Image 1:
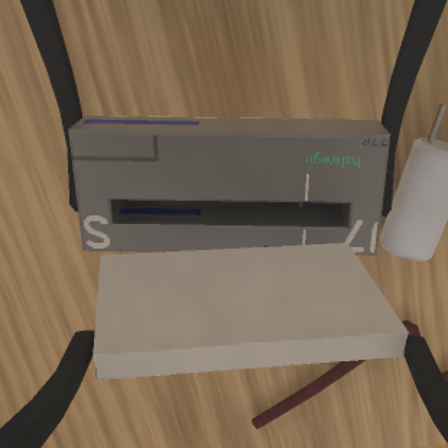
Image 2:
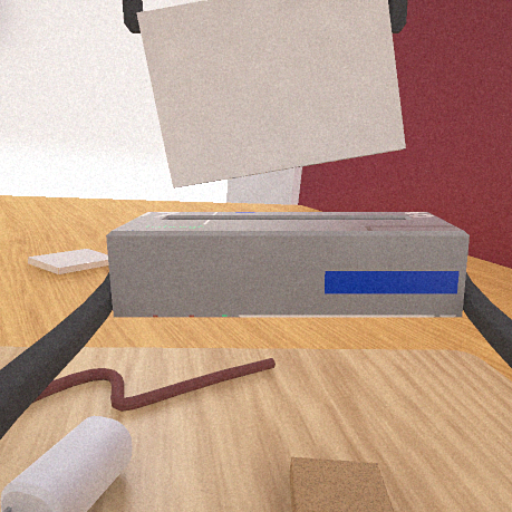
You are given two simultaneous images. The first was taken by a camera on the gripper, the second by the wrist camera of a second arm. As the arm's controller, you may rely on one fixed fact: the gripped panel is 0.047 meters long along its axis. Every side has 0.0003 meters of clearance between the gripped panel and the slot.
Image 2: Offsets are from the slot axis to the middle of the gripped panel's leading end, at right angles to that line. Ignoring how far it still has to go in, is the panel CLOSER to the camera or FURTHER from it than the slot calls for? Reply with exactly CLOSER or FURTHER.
FURTHER
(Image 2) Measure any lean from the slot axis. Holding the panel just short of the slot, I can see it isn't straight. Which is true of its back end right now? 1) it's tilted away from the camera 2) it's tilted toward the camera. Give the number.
1
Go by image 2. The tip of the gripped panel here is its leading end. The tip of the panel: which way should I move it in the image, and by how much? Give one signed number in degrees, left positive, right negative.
9.5°
